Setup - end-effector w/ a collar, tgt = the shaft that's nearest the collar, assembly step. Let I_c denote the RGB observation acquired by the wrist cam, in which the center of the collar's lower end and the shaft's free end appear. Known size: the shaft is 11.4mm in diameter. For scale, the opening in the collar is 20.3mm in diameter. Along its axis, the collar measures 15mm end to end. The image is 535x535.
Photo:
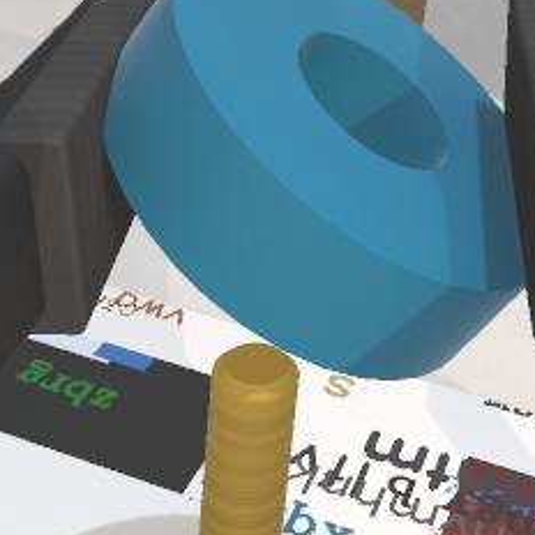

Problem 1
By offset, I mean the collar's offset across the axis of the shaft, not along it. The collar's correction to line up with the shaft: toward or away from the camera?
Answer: Away
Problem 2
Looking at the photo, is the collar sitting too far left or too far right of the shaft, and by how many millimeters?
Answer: Too far right, 3 mm
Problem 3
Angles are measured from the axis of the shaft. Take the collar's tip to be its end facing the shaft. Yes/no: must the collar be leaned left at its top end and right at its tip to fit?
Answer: yes
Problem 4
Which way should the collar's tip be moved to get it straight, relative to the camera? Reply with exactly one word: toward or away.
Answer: toward
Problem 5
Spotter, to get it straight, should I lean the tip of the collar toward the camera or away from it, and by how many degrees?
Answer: Toward the camera, 9°
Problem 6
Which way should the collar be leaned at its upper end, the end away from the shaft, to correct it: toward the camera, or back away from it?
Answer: Back away from it
